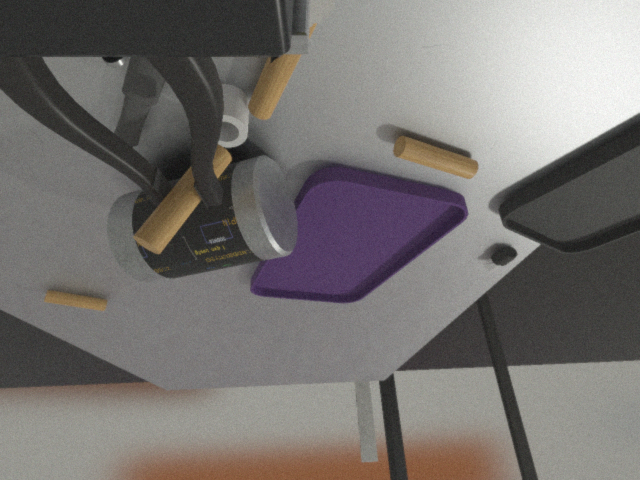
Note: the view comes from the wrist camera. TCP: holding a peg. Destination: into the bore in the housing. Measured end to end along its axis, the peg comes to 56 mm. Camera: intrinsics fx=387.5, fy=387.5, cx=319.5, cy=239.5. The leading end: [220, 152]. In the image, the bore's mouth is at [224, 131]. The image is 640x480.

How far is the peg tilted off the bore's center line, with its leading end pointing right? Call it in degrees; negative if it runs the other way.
28

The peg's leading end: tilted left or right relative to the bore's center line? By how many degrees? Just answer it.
Right, 28°

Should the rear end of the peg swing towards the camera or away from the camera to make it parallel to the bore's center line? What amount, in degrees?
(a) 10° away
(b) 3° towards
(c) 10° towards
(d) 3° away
c

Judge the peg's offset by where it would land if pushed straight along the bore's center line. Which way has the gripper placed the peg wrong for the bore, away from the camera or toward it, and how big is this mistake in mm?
Away from the camera, 2.3 mm.

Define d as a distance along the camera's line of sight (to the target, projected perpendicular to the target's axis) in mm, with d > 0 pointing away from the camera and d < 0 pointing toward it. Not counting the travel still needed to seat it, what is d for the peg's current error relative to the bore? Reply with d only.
2.3
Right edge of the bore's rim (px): [239, 134]
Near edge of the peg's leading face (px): [220, 144]
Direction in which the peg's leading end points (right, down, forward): [0.44, -0.79, 0.42]
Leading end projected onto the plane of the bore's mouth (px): [222, 134]
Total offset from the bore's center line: 0.26 cm
